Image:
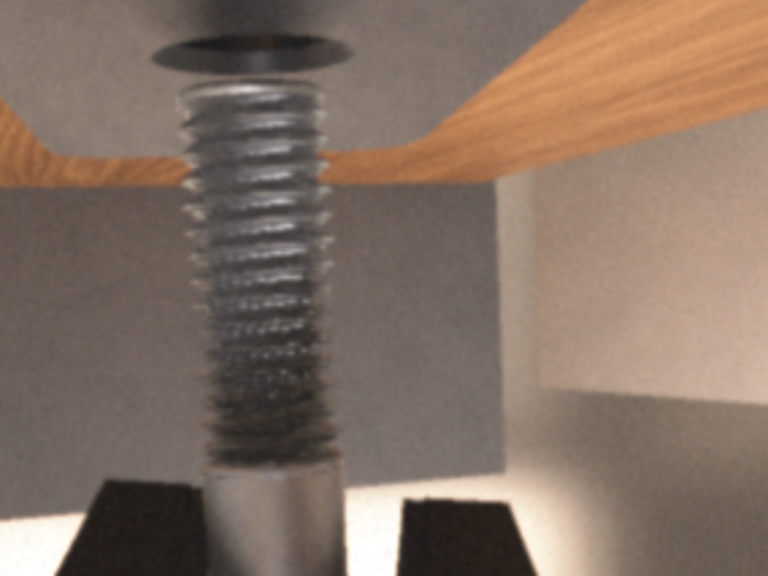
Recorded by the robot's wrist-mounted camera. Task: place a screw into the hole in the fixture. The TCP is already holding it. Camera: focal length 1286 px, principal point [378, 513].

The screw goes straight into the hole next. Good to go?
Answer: Yes. It's lined up and straight, so push it straight in.

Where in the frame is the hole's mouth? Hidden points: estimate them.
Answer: [253, 56]

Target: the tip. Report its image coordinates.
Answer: [250, 91]

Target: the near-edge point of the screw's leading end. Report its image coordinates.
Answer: [250, 77]

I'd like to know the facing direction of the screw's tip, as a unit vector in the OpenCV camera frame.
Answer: [-0.05, -0.99, -0.15]

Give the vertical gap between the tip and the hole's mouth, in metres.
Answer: 0.003 m

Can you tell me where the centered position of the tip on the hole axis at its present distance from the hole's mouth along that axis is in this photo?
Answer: [255, 91]
